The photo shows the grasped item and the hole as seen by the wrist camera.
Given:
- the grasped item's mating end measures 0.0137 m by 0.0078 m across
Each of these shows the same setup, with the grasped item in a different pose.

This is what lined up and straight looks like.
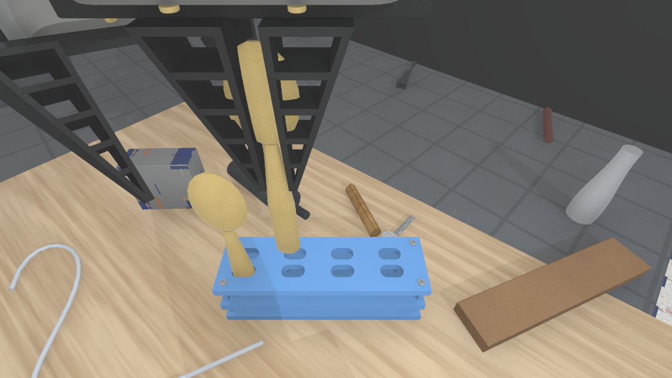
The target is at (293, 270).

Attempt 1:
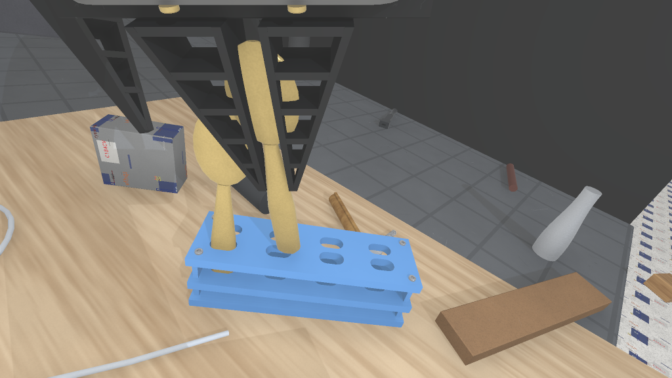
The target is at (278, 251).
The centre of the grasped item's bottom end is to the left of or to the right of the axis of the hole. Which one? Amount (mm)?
6 mm right
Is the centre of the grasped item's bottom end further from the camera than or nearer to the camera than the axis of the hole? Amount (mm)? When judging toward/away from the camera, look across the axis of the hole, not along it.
1 mm further
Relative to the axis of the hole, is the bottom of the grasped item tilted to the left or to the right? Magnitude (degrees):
11 deg right
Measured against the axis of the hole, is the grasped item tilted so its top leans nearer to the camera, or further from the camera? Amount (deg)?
10 deg nearer
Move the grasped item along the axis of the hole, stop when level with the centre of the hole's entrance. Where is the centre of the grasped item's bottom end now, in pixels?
(289, 251)

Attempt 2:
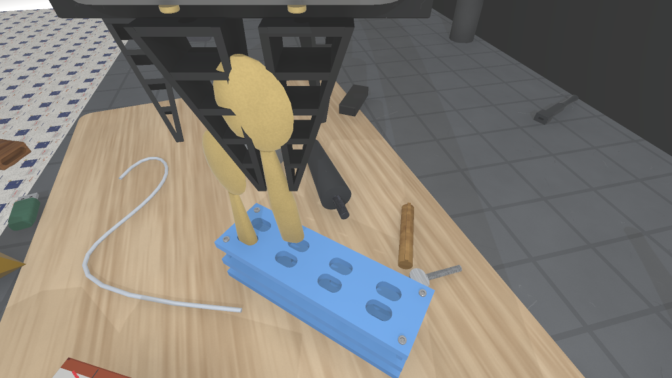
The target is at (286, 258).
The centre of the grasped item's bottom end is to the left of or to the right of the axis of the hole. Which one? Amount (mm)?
7 mm right
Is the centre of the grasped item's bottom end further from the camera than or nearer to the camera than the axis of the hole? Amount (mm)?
4 mm further
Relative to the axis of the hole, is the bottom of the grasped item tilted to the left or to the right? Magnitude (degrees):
4 deg right
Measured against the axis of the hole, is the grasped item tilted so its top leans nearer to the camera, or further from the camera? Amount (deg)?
8 deg nearer
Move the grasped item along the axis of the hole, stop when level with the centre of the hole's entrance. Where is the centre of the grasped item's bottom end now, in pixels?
(295, 251)

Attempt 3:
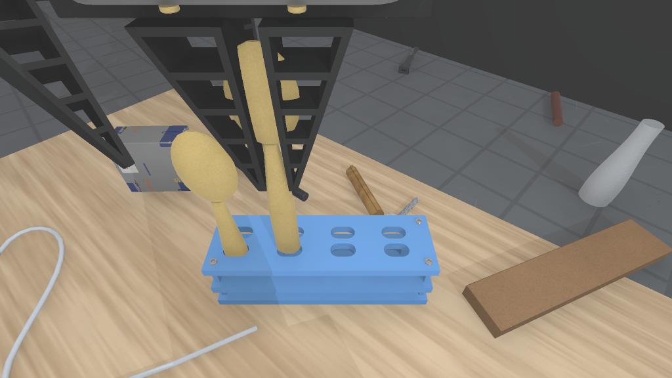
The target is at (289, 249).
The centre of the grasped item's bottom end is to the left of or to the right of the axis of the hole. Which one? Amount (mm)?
0 mm
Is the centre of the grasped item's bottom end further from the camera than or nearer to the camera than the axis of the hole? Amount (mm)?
0 mm
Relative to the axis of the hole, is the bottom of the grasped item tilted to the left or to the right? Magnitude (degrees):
0 deg
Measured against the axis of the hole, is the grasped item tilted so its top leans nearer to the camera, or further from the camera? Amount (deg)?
0 deg
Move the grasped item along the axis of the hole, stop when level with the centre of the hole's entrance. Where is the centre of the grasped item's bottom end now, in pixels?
(289, 250)

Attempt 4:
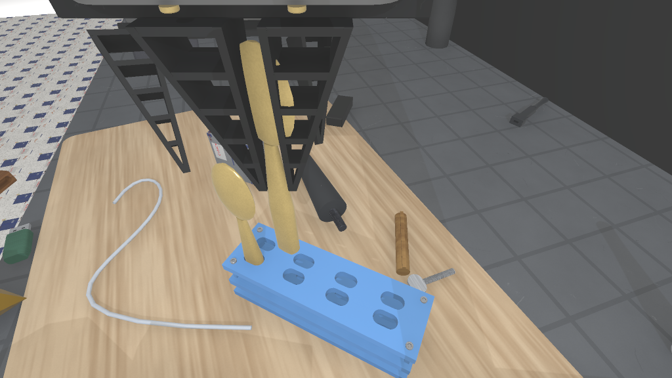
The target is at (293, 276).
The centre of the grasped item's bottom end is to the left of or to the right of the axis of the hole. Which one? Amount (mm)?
0 mm
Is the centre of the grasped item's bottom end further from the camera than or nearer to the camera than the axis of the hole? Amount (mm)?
0 mm
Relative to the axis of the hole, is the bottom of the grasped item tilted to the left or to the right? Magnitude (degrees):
0 deg
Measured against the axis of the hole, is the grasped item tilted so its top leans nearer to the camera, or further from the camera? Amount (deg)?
0 deg
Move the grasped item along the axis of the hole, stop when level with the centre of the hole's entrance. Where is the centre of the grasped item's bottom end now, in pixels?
(294, 275)

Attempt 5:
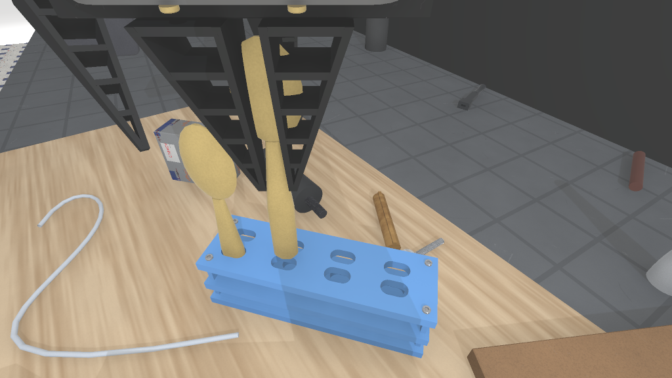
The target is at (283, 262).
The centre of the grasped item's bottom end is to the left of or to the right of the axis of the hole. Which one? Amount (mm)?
2 mm right
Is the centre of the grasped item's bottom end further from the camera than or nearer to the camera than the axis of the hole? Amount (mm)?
4 mm further
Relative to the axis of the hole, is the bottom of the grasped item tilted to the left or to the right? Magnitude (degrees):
0 deg
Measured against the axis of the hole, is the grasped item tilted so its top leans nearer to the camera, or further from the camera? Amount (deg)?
0 deg
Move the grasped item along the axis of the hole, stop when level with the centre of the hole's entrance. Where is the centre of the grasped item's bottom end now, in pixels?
(286, 257)

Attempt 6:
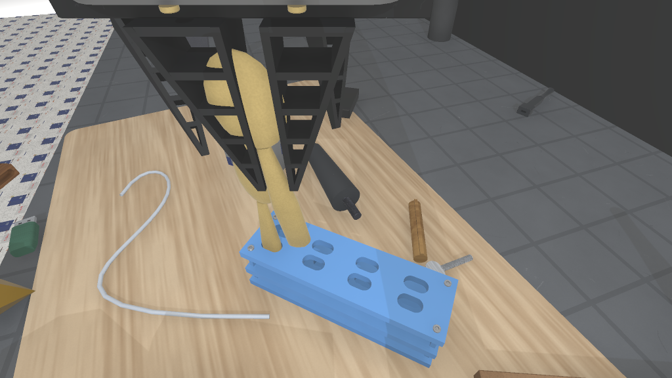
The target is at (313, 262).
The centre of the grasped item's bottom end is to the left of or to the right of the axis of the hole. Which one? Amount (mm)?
7 mm left
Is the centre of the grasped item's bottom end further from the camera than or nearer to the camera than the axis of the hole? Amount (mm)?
2 mm further
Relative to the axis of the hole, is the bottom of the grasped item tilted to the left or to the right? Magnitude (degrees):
7 deg right
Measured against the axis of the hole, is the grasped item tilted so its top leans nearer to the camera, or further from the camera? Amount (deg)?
4 deg nearer
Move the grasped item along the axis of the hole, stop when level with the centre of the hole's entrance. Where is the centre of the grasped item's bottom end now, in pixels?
(303, 261)

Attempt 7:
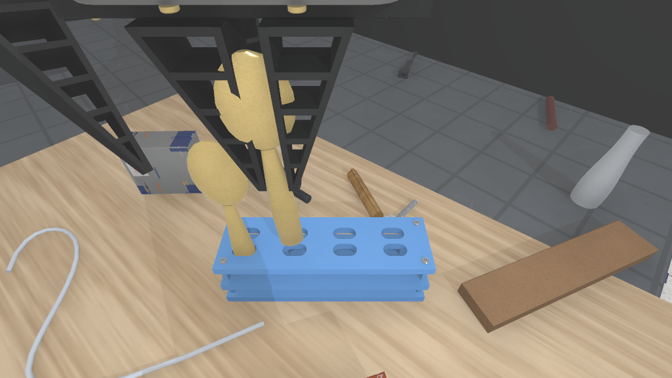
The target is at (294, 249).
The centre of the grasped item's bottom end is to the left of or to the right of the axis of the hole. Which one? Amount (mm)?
0 mm
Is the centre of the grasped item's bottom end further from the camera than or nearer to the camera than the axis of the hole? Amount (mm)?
2 mm nearer
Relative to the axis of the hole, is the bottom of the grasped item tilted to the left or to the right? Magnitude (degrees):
3 deg right
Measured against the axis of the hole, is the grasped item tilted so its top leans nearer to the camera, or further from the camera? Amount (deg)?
6 deg nearer
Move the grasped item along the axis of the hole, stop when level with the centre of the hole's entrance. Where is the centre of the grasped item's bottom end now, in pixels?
(294, 252)
